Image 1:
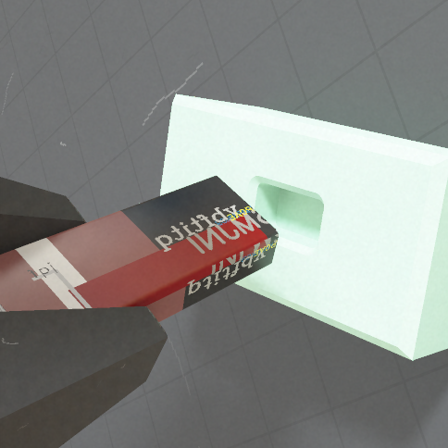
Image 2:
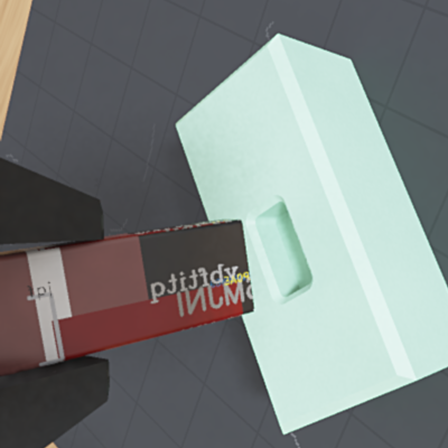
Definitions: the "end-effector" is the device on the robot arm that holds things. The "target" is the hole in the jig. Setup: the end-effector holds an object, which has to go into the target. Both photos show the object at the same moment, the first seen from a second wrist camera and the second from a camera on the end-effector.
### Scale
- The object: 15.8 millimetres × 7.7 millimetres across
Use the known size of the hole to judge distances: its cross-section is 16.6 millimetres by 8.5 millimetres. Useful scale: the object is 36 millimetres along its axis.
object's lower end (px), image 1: (242, 219)
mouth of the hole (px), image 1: (281, 214)
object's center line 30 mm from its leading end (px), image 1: (53, 303)
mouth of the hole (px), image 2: (278, 249)
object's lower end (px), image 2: (238, 264)
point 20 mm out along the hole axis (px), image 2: (189, 255)
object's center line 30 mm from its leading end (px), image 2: (37, 305)
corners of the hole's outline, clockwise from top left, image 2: (248, 219), (278, 198), (309, 282), (278, 300)
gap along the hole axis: 10.5 mm
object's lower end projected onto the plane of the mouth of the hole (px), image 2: (281, 261)
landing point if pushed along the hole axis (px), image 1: (290, 218)
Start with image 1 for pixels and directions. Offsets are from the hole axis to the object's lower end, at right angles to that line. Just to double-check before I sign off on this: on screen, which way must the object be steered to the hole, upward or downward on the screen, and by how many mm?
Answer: Upward, 0.7 mm
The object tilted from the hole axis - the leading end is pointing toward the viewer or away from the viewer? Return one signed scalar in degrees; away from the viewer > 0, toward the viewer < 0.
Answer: -7
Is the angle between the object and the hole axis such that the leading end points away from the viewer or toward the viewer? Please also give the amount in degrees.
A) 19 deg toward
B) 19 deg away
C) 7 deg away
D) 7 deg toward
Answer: D
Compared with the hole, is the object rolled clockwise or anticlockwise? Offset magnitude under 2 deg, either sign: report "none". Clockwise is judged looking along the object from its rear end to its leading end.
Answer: clockwise
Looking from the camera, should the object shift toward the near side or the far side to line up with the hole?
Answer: Far side
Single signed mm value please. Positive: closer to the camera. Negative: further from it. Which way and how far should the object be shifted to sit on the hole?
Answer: -2.1
